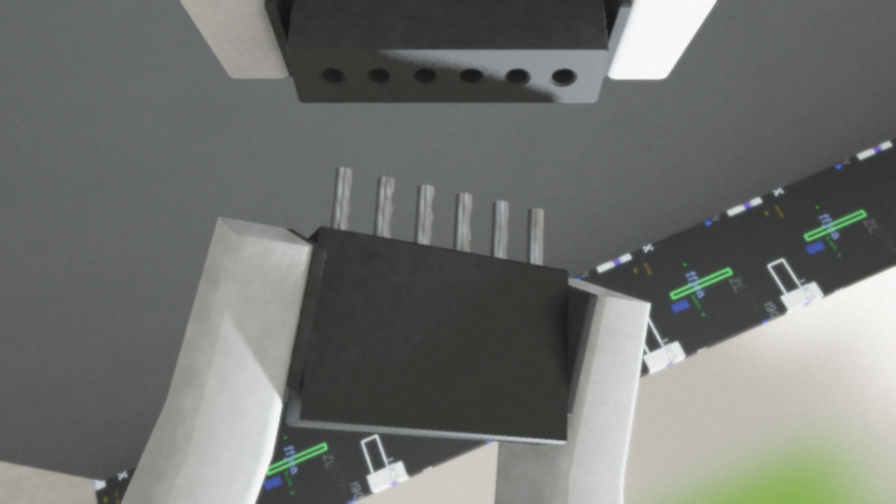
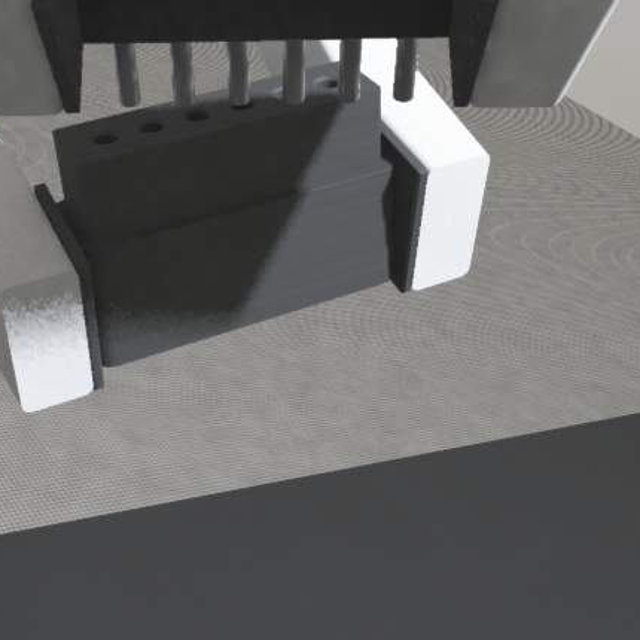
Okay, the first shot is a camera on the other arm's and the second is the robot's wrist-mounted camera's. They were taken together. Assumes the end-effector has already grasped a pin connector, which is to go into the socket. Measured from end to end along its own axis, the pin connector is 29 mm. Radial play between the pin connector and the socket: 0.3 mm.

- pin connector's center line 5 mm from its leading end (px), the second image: (265, 52)
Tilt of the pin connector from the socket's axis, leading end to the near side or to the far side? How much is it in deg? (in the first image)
near side, 11°
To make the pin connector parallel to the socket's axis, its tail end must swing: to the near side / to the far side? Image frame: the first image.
near side
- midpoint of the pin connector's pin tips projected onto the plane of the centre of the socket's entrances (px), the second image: (269, 161)
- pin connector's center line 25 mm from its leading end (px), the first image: (433, 400)
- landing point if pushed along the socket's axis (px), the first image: (445, 147)
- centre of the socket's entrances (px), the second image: (219, 108)
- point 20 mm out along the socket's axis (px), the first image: (447, 237)
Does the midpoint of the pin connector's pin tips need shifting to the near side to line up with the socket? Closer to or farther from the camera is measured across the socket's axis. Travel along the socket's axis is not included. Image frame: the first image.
yes
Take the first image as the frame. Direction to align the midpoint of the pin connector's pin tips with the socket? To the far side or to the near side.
near side
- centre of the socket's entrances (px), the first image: (447, 77)
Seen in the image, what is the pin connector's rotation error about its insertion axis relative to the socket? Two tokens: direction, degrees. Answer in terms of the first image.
clockwise 25
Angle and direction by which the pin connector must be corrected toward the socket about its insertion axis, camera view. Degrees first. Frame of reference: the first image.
25° counterclockwise
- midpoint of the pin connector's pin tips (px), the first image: (445, 191)
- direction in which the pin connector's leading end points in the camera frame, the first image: [0.05, -0.96, 0.28]
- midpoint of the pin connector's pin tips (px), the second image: (266, 98)
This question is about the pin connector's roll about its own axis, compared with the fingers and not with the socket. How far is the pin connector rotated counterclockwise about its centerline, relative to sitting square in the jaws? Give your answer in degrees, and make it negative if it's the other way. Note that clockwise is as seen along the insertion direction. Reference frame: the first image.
0
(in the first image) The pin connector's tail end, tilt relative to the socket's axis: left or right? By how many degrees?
left, 3°
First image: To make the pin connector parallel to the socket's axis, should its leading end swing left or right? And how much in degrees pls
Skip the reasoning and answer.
left, 3°
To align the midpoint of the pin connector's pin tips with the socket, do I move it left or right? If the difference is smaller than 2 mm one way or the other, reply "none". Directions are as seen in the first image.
none
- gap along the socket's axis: 7 mm
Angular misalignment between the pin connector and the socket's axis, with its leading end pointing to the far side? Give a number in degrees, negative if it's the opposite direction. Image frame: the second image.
11
